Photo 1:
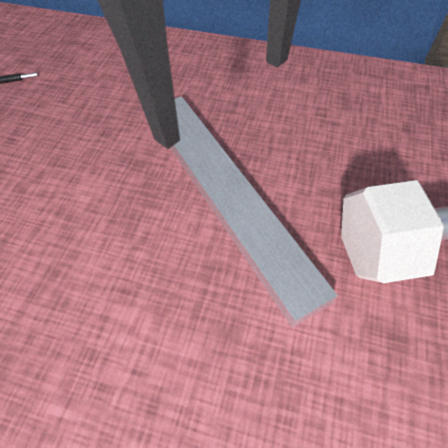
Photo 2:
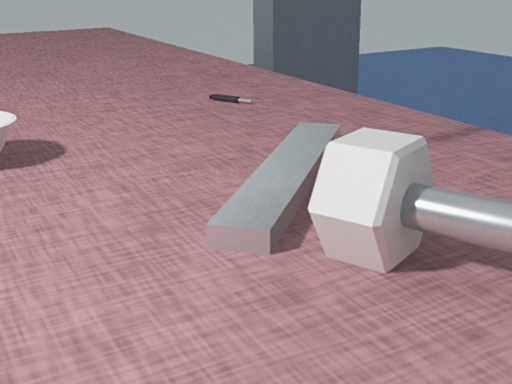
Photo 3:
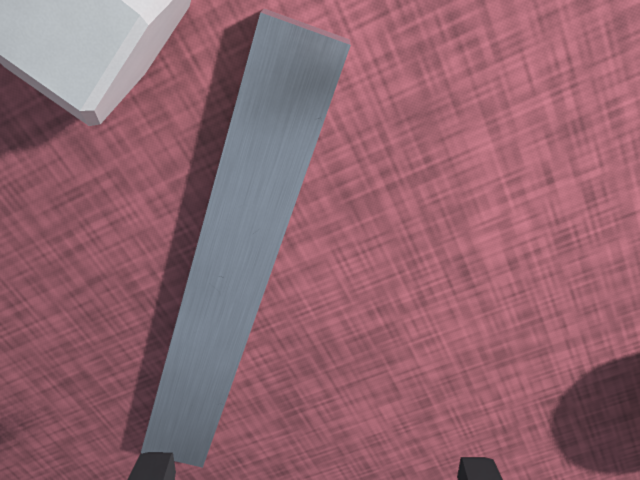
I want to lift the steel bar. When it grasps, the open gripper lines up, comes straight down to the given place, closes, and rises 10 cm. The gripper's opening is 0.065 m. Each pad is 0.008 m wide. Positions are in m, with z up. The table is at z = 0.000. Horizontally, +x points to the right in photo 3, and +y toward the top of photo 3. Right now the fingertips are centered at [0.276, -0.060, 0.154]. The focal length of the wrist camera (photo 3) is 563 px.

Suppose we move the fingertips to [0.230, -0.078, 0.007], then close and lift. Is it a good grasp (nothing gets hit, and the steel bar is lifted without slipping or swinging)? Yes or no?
No

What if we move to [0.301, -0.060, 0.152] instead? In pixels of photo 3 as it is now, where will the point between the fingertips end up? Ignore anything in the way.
[425, 459]

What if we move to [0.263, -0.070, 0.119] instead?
[272, 391]

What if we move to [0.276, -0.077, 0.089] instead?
[319, 345]
